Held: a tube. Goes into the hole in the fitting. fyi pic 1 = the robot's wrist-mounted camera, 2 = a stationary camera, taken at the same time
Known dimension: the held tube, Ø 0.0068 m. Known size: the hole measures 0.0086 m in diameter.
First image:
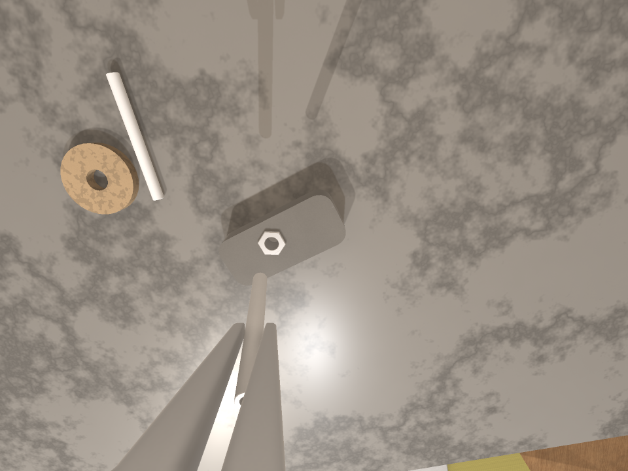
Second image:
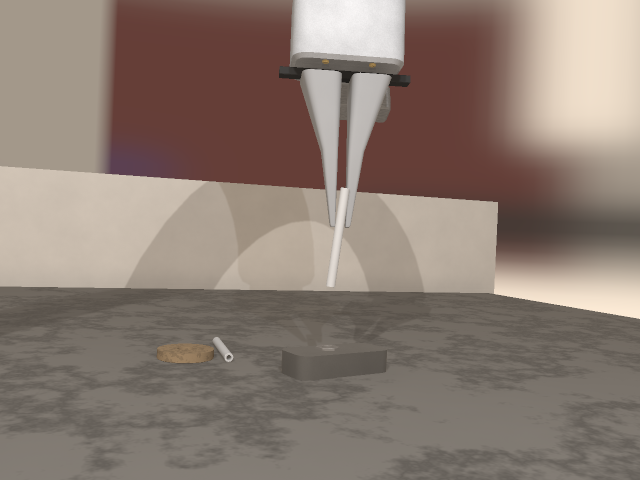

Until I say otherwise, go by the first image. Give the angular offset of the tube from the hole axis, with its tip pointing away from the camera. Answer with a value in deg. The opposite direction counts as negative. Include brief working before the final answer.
If it were straight, the tube would be seen about 29° from end-on
It's seen about 28° from end-on
Its tail end leans 29 - 28 = 1° towards the camera, so its tip points away from the camera
Final answer: 1

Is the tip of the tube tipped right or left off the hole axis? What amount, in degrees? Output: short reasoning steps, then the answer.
Tip at (260, 278)
50 mm back along its center line: (252, 347)
If it were straight, that would be at (236, 347)
The difference has a component of 14.6 px right
At about 2.96 px/mm, that's 14.6 / 2.96 = 4.9 mm
Its tail end leans asin(4.9 / 50) = 6° that way, so its tip points left
Final answer: 6 degrees left
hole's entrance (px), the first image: (271, 243)
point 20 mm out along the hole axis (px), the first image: (267, 257)
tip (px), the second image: (330, 286)
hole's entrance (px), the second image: (327, 346)
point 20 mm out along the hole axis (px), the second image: (328, 319)
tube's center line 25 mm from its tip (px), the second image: (335, 252)
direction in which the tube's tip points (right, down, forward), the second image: [-0.15, 0.99, -0.01]
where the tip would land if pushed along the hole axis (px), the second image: (327, 346)
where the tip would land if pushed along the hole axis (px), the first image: (271, 245)

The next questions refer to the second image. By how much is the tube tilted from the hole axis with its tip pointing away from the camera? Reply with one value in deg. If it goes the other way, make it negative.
-1

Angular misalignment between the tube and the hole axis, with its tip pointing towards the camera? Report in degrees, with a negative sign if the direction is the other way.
1
